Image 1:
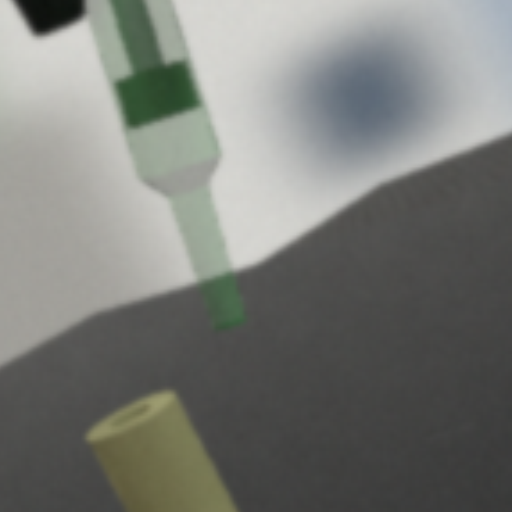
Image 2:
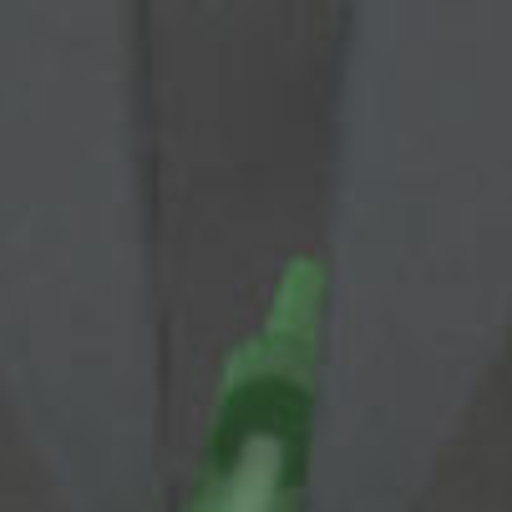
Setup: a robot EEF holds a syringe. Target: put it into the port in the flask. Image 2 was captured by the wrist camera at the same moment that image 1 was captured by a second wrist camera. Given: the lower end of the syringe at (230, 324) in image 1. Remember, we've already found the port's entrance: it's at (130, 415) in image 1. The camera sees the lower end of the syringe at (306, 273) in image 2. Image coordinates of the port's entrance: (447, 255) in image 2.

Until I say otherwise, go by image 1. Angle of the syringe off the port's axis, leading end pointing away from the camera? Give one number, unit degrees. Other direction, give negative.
2
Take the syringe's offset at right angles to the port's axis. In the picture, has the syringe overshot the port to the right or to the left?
It has overshot to the right.
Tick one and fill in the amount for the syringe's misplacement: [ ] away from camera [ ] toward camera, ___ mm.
Away from camera, 2.2 mm
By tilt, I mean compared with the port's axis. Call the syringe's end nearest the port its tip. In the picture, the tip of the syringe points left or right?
left
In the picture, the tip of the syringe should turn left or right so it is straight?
right
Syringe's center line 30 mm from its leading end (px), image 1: (155, 90)
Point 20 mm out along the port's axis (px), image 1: (54, 268)
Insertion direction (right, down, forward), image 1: [0.45, 0.89, -0.09]
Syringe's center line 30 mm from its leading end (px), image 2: (265, 437)
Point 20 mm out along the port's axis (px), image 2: (466, 364)
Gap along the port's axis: 4.0 mm
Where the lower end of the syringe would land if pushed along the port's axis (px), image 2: (305, 253)
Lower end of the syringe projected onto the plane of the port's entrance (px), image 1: (245, 353)
